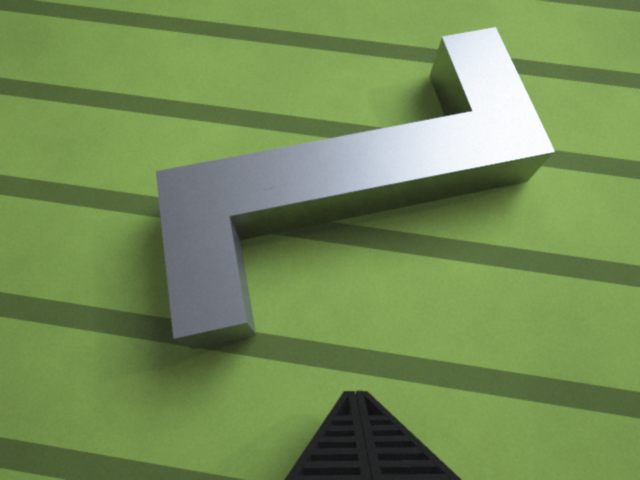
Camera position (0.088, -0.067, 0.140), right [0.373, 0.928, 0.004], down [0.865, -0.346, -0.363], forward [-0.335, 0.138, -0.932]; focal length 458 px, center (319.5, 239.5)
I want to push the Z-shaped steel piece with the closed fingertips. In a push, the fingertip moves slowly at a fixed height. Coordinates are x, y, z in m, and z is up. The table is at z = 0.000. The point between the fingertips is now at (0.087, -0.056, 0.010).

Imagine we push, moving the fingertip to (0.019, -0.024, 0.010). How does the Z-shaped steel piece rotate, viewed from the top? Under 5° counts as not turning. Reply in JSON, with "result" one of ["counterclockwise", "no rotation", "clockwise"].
{"result": "no rotation"}

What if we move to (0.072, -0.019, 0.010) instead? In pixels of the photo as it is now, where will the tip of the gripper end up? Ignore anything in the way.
(450, 298)
